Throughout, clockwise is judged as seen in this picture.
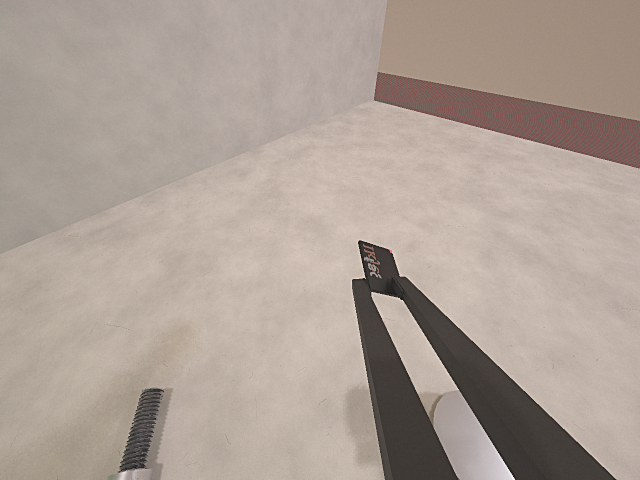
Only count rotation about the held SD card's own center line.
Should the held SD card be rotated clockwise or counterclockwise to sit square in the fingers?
Counterclockwise
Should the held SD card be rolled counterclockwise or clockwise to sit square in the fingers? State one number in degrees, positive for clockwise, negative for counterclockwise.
-29
